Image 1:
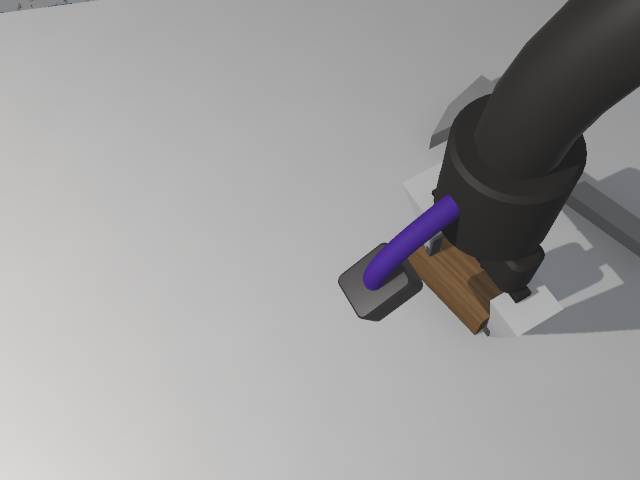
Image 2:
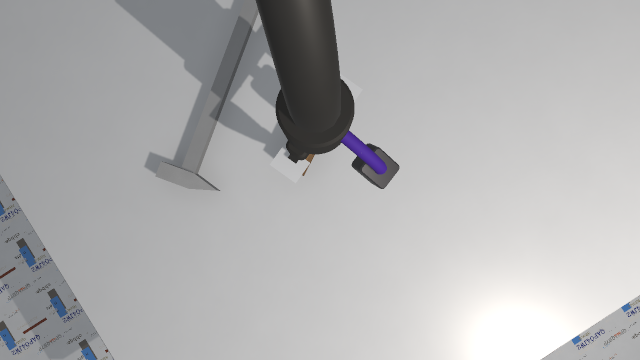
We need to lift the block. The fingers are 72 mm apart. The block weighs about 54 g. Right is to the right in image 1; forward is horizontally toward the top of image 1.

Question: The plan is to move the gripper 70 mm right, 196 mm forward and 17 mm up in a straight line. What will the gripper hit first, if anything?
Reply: Nothing
